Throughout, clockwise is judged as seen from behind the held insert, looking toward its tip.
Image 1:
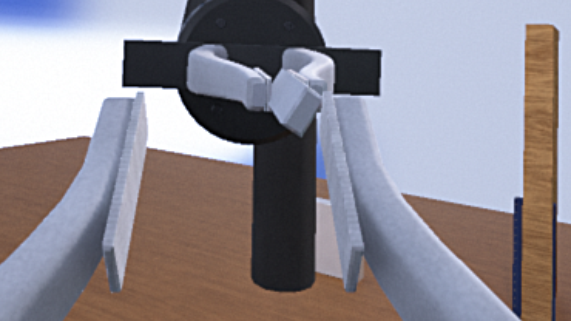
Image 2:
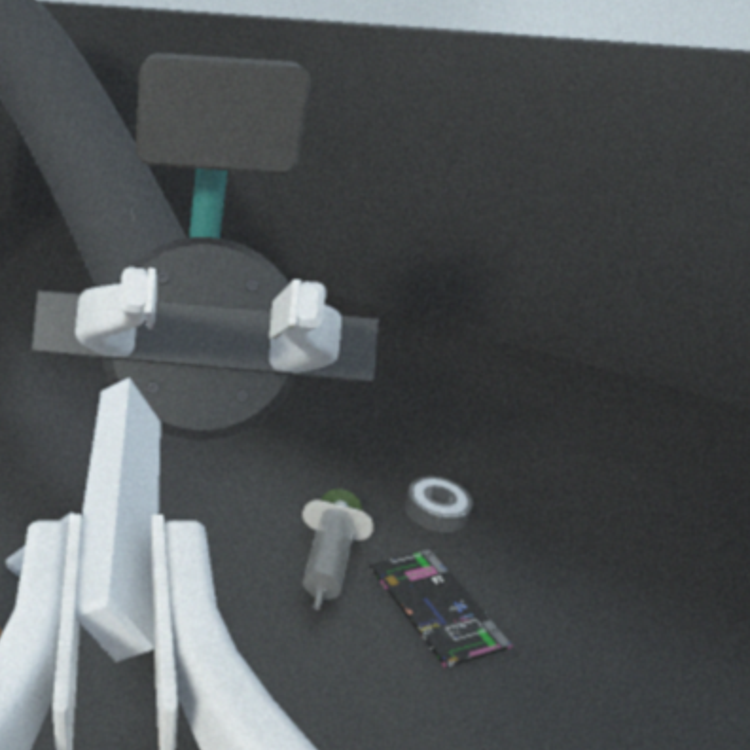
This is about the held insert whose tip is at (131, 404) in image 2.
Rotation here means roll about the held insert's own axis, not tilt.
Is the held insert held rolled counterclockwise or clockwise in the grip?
Counterclockwise

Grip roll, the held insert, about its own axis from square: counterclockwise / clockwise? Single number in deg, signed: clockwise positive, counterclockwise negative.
-32
